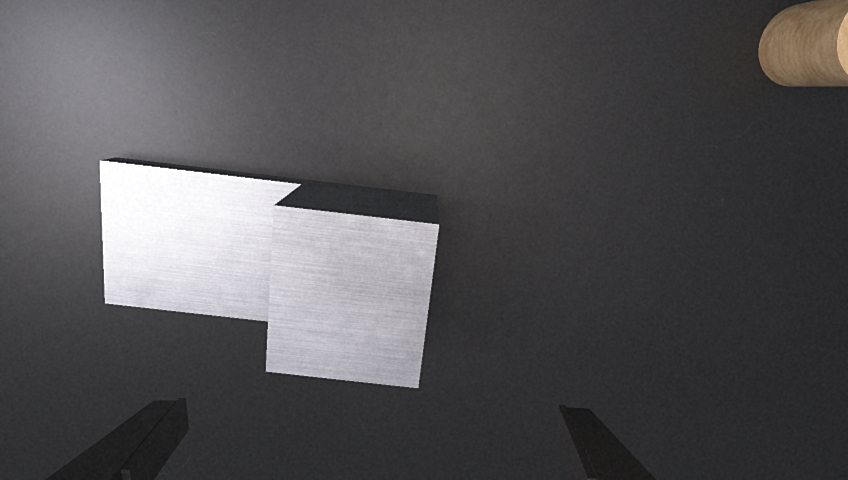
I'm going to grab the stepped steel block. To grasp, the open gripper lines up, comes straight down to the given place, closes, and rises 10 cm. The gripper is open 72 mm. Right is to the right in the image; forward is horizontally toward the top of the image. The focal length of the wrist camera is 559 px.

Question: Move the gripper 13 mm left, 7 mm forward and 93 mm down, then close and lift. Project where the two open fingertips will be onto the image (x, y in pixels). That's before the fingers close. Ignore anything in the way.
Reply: (258, 249) and (462, 252)

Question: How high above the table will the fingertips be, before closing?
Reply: 12 mm

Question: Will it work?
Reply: Yes
